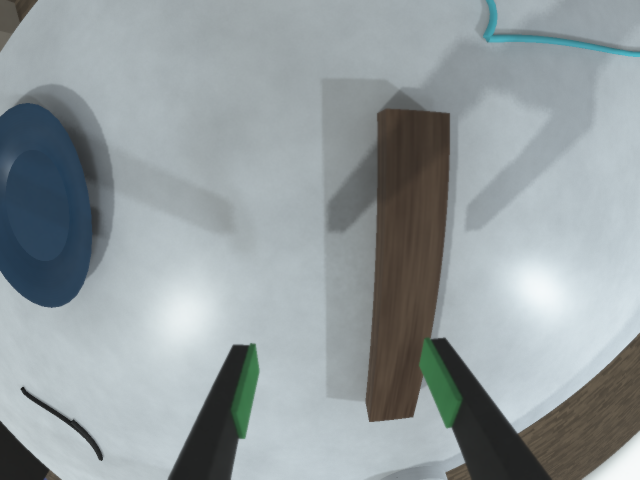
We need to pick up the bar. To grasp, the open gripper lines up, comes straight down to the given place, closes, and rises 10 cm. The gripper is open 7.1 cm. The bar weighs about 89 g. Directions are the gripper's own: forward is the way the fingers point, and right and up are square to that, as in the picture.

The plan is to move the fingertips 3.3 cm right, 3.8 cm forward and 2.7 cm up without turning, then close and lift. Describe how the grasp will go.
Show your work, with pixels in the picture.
Open fingertips: (330, 266) and (462, 262)
Their height above the table: 2.8 cm
Way in: clear.
Between the pads: nothing. They close 0.6 cm short of it.
Answer: The fingers miss it, and close on air.

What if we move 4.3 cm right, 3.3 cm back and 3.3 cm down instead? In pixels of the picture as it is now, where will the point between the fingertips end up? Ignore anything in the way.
(443, 451)
